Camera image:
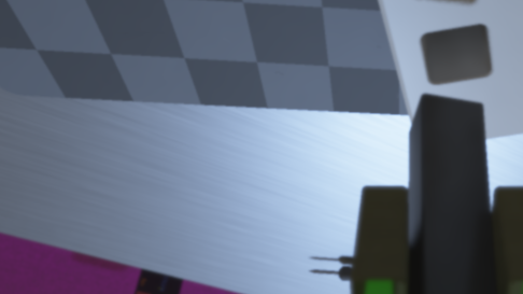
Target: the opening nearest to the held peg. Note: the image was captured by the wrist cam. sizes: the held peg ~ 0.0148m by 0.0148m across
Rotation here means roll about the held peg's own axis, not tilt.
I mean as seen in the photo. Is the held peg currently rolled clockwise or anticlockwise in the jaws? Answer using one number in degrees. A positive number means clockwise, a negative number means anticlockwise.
13
